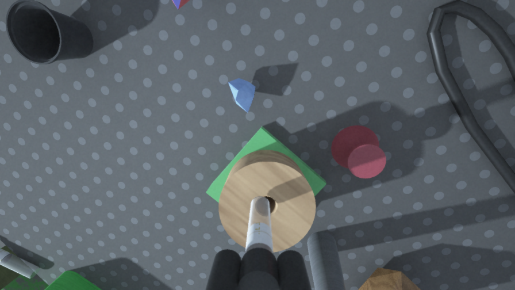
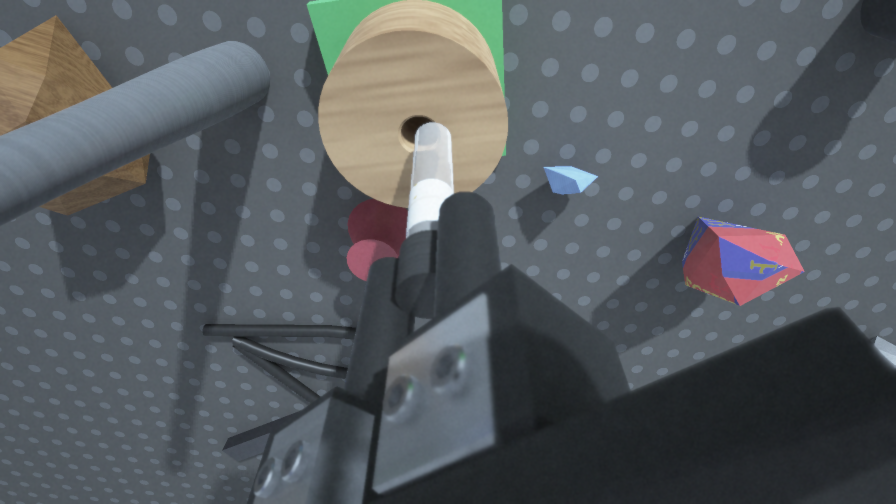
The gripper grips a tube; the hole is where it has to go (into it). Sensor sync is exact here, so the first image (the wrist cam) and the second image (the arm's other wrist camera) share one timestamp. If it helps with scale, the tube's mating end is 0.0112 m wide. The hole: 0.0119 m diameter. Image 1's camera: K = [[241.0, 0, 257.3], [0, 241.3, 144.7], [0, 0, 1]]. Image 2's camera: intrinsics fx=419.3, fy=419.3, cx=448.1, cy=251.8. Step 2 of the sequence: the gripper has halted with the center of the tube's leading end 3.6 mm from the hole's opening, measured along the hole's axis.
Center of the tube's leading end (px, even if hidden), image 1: (260, 204)
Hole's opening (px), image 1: (266, 206)
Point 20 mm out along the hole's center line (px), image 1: (267, 222)
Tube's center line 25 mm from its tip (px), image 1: (259, 225)
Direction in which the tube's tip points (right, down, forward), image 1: [0.02, -0.18, 0.98]
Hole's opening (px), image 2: (419, 135)
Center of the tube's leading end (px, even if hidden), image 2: (433, 138)
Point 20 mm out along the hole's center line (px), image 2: (416, 168)
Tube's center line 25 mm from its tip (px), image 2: (432, 182)
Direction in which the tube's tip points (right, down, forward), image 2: [-0.02, -0.67, 0.74]
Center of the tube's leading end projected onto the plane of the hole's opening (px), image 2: (433, 132)
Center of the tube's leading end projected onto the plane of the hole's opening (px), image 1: (260, 201)

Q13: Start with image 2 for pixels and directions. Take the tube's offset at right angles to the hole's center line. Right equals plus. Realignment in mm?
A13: -4 mm

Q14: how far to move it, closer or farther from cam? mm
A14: farther, 1 mm

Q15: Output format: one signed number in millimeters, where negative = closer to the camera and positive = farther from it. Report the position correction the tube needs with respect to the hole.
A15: 1

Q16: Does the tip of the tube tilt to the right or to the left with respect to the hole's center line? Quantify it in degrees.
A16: 0.3 deg left
